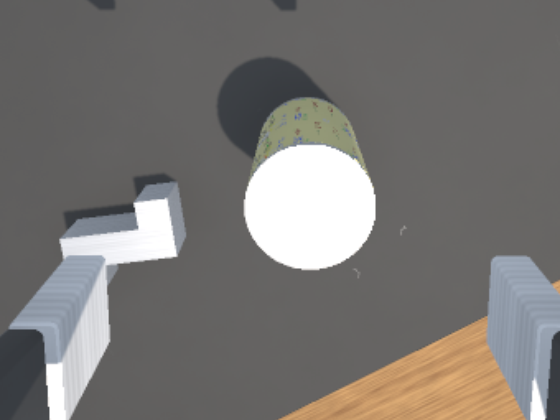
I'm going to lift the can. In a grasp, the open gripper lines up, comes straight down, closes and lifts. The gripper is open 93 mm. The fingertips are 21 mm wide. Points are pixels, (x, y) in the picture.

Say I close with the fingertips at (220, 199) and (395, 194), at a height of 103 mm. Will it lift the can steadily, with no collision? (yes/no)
yes
